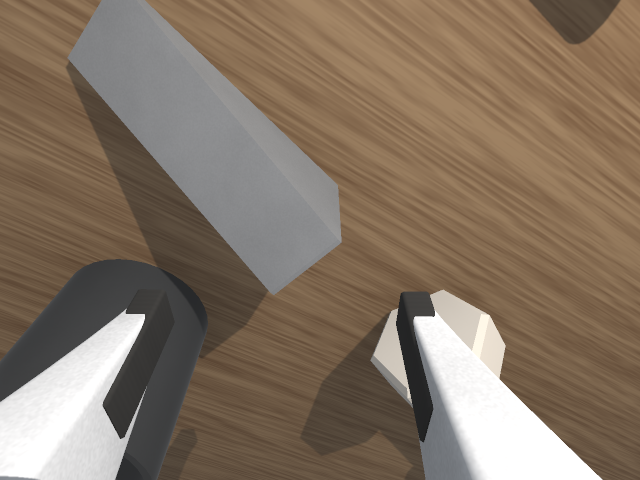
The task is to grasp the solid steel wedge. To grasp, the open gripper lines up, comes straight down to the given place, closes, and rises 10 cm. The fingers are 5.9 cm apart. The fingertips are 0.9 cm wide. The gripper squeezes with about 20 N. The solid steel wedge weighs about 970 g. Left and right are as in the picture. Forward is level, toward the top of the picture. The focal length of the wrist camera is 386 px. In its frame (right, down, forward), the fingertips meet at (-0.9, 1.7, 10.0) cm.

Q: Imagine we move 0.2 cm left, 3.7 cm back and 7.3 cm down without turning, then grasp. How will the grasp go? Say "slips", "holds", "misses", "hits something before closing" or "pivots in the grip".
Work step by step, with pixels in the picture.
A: Open fingertips: (235, 255) and (361, 256)
Their height above the table: 2.7 cm
Way in: clear.
The fingers overlap it by 2.3 cm from their tips.
They meet a corner or a slope.
That's too steep for friction to hold.
Answer: slips

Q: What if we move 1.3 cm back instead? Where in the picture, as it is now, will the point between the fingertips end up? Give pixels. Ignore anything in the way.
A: (286, 341)

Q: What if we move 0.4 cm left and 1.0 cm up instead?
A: (265, 337)

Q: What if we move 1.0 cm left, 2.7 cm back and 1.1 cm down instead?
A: (260, 343)

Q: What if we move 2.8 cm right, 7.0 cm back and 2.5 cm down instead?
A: (364, 387)

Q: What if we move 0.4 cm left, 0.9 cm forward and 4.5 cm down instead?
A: (283, 196)

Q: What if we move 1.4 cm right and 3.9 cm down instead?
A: (334, 227)

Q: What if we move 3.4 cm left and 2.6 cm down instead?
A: (184, 249)
